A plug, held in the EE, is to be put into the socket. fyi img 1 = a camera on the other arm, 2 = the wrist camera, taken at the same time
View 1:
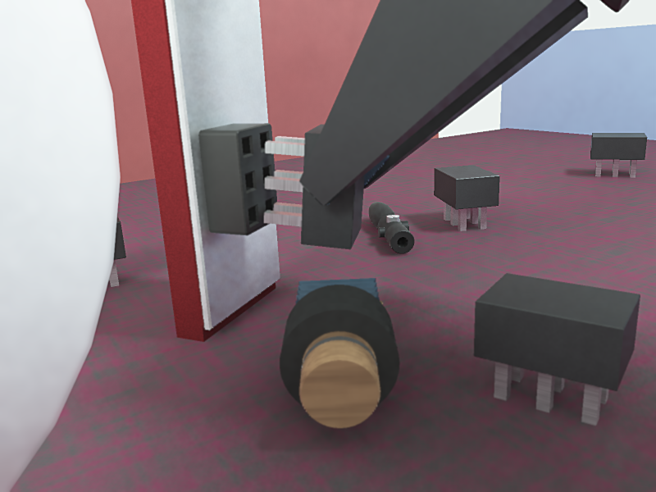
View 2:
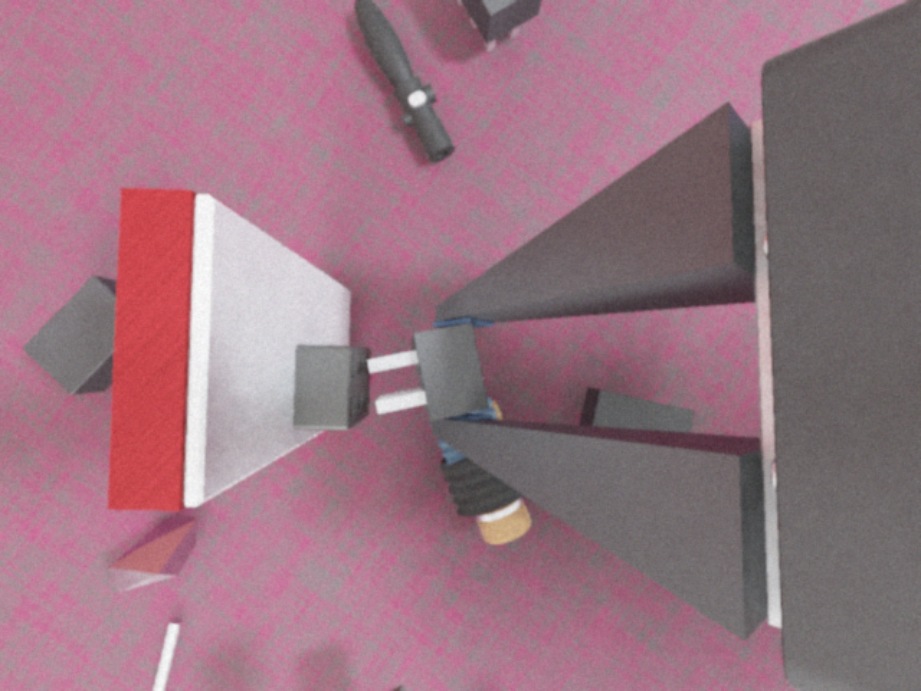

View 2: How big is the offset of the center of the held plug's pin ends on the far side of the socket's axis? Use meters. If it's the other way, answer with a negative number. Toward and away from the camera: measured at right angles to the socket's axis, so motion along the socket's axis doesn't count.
0.0000
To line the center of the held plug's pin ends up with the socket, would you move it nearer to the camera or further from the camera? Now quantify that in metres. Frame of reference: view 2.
0.0000 m
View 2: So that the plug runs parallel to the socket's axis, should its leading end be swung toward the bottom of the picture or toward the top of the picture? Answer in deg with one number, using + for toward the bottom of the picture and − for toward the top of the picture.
-13.0
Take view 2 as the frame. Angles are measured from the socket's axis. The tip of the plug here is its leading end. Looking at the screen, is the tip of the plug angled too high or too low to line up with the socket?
Too low
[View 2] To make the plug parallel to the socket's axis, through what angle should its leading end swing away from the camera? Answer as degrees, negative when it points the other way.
5.1
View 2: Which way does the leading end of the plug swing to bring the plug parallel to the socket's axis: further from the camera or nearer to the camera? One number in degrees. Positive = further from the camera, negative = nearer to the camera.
5.1
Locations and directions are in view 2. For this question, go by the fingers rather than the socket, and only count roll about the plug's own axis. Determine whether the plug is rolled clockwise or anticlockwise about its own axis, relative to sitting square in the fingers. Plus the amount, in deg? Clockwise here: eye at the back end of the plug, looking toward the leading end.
Anticlockwise, 2.5°
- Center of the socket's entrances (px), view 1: (259, 178)
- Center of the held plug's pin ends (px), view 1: (271, 178)
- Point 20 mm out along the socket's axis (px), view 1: (311, 180)
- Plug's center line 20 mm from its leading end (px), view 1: (327, 183)
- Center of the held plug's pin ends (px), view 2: (375, 385)
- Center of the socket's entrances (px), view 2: (360, 384)
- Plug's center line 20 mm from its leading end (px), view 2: (437, 372)
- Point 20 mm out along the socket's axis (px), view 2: (424, 386)
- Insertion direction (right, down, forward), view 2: [-1.00, -0.02, -0.03]
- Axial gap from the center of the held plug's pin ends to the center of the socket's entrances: 0.0046 m
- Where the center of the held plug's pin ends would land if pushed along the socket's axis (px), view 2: (360, 384)
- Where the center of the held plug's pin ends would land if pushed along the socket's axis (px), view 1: (259, 178)
